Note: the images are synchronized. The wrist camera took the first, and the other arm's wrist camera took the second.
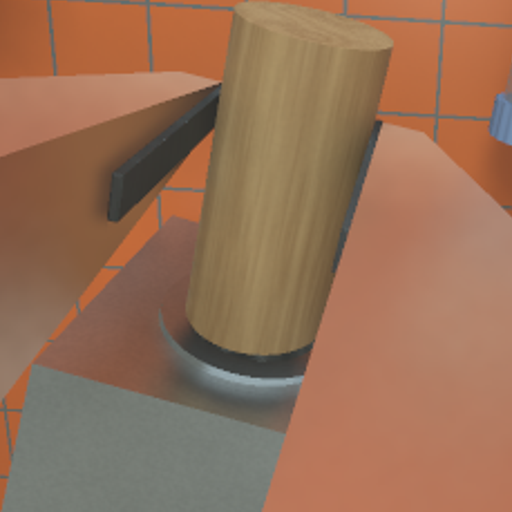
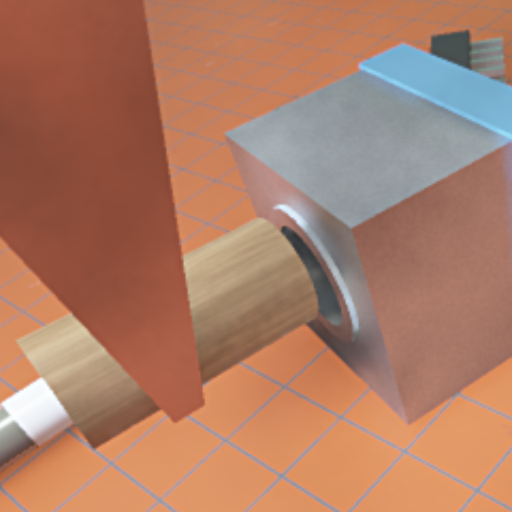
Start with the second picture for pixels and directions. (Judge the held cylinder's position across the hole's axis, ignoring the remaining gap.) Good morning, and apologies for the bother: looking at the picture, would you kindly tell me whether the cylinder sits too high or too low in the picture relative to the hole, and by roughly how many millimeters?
Too high, by 4 mm
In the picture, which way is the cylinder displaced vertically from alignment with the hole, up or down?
Up
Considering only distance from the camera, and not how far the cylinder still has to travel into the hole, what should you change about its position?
Move it farther from the camera
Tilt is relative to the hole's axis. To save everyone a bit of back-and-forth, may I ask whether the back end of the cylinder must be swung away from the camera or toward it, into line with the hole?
Away
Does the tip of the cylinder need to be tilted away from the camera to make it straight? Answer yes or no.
no
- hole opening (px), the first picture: (257, 316)
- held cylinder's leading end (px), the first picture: (258, 308)
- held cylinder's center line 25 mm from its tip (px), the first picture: (285, 177)
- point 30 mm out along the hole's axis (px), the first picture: (303, 166)
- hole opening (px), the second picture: (311, 277)
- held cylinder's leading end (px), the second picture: (285, 269)
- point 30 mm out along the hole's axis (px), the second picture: (186, 347)
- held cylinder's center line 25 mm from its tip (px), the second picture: (178, 328)
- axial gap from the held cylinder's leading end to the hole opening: 5 mm
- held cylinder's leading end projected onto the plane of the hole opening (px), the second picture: (304, 259)
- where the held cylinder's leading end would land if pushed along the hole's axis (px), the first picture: (251, 331)
